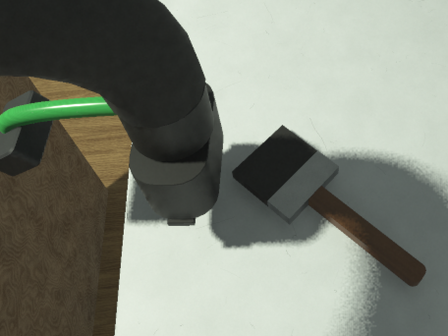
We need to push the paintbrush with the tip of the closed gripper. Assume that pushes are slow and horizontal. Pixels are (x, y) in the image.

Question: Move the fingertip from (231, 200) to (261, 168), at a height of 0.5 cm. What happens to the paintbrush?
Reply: It slides, and turns clockwise by about 15° (seen from above).
